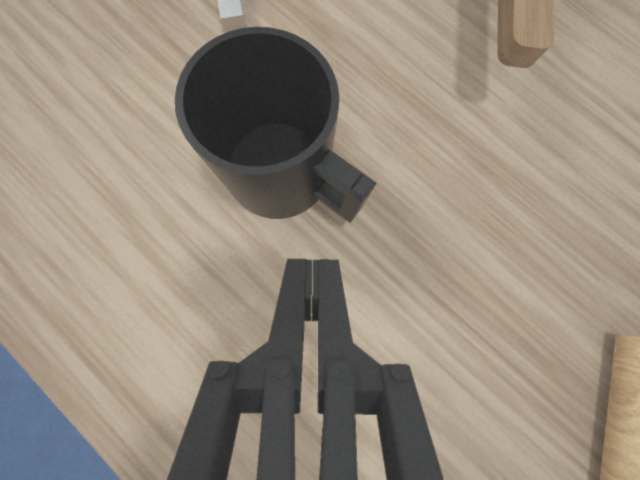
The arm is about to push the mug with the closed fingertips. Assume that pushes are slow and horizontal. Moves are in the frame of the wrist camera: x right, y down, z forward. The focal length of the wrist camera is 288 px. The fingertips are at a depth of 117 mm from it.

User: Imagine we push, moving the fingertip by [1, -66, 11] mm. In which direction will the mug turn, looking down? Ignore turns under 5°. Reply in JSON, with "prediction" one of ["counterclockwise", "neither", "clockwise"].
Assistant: {"prediction": "counterclockwise"}

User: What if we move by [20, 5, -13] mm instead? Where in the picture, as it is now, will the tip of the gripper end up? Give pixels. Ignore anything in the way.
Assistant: [368, 289]

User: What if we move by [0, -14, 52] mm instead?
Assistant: [314, 237]

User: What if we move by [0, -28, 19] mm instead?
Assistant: [313, 207]

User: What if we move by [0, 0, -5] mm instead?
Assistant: [312, 272]

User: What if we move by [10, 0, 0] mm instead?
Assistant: [338, 270]

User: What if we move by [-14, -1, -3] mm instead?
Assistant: [277, 269]

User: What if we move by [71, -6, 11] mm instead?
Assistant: [472, 253]
